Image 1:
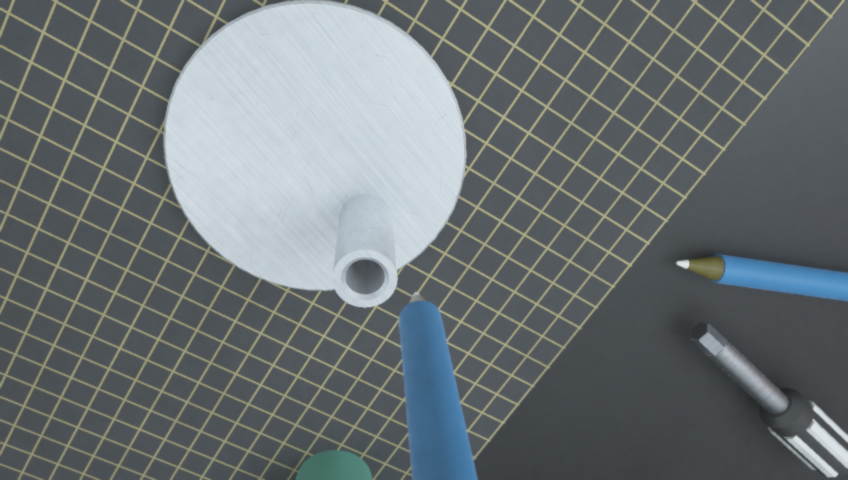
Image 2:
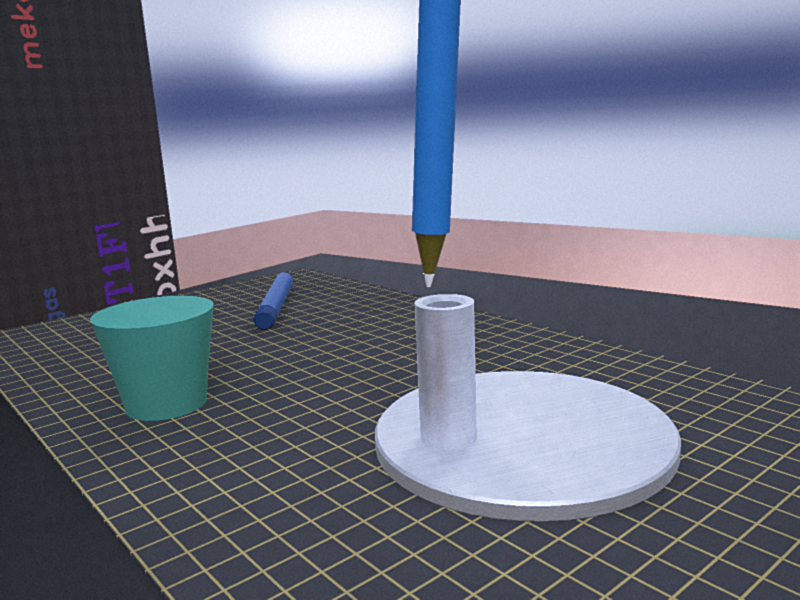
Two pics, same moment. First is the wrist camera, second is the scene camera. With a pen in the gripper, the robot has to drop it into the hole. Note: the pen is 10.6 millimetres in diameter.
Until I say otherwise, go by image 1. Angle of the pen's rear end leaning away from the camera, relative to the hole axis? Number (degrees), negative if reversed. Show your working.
Leading end at (416, 293)
50 mm back along its center line: (431, 395)
If it were straight, that would be at (431, 411)
The difference has a component of 15.9 px towards the camera
At about 4.05 px/mm, that's 15.9 / 4.05 = 3.9 mm
Its rear end leans asin(3.9 / 50) = 4° that way, so its leading end points away from the camera
Answer: -4

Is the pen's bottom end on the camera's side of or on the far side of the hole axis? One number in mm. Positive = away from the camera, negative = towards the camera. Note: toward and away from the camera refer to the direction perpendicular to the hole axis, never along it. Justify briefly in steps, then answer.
Image 1: leading end at (416, 293), hole at (365, 279)
Image 2: leading end at (428, 286), hole at (444, 301)
Let g be the gap along the axis, d the offset away from image 1's camera, and s the offset to the right in image 1
s ≈ 13.8 mm
In image 1 it looks 3.9 mm out along the axis: 0.45 g + 0.89 d - 0.07 s = 3.9
In image 2 it looks 4.4 mm out along the axis: 0.96 g + 0.06 d - 0.26 s = 4.4
Solving: g = 8.2 mm, d = 1.3 mm
Answer: 1.3
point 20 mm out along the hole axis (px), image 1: (364, 315)
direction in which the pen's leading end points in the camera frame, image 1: [-0.07, -0.33, 0.94]
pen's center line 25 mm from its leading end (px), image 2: (432, 198)
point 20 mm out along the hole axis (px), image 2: (442, 236)
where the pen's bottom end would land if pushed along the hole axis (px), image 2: (429, 314)
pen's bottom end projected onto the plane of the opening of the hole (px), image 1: (414, 280)

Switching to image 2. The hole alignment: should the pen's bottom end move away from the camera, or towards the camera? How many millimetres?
13.1 mm away

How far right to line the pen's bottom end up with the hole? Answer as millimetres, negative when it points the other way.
4.4

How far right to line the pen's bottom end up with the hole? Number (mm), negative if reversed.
4.4
